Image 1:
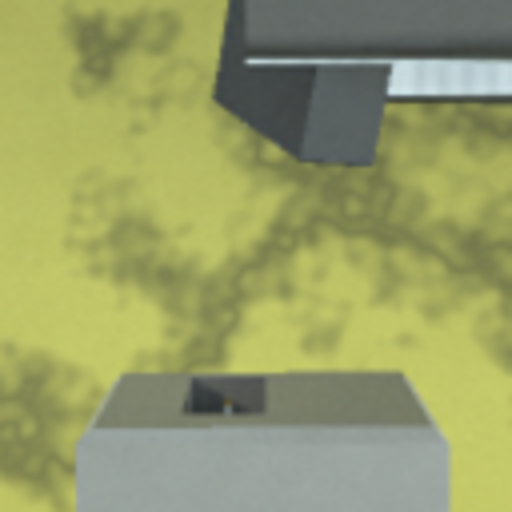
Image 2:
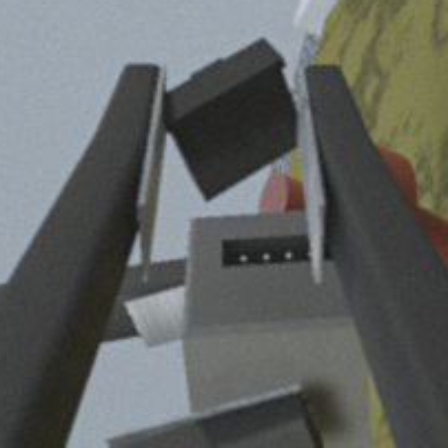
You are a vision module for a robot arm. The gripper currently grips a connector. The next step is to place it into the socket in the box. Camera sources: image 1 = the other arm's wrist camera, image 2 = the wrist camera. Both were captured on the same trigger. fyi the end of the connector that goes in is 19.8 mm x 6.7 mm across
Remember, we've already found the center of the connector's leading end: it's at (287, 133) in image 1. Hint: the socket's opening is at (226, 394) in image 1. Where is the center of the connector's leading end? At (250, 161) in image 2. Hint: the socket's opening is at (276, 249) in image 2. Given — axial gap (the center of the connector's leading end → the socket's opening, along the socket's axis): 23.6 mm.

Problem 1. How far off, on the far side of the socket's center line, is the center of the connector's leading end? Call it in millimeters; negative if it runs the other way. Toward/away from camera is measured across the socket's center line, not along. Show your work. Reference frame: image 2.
Image 2: leading end at (250, 161), socket at (276, 249)
Image 1: leading end at (287, 133), socket at (226, 394)
Let g be the gap along the axis, d the offset away from image 2's camera, and s the offset to the right in image 2
s ≈ -3.4 mm
In image 2 it looks 14.2 mm out along the axis: 0.76 g + 0.65 d + 0.01 s = 14.2
In image 1 it looks 5.5 mm across the axis (right is positive): -1.0 d = 5.5
Solving: g = 23.4 mm, d = -5.5 mm
=> -5.5
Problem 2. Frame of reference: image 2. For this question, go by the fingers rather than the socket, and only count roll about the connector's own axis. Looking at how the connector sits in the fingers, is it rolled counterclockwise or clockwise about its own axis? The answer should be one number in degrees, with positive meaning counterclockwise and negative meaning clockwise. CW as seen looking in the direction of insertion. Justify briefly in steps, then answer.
Across its leading end, its midline runs from (199, 192) to (299, 131)
Square in the fingers, that would run from (194, 173) to (306, 148)
So it's rolled about 26° counterclockwise
=> 26
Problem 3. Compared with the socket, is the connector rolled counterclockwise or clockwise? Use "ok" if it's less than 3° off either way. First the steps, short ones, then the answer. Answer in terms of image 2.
Across its leading end, its midline runs from (199, 192) to (299, 131)
Matched to the socket, that would run from (194, 175) to (306, 146)
So it's rolled about 24° counterclockwise
=> counterclockwise
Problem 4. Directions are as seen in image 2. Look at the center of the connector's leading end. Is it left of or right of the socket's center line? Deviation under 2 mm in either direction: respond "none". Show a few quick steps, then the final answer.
Leading end at (250, 161), socket at (276, 249)
Gap along the axis ≈ 23.6 mm
Pushed straight in, it lands at (259, 272)
Its miss has a component of 18.8 px left
Scale that way ≈ 5.52 px/mm
Offset = 18.8 / 5.52 = 3.4 mm
=> left
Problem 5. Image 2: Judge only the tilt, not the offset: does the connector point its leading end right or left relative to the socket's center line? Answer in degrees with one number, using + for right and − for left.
13
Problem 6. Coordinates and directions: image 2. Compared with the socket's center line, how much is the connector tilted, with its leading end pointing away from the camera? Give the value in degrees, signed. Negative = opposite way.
10
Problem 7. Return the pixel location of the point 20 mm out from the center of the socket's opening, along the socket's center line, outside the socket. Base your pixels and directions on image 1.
(224, 173)
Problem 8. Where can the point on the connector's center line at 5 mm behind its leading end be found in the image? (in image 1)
(298, 77)
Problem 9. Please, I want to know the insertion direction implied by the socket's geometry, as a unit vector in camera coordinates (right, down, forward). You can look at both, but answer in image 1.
[0.01, 1.00, 0.08]
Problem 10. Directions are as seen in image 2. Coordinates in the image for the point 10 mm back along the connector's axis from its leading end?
(232, 118)
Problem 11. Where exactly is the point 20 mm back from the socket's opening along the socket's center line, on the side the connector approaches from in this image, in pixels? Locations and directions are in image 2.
(269, 157)
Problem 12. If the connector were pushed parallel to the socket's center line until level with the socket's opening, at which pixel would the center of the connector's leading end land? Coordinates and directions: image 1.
(289, 400)
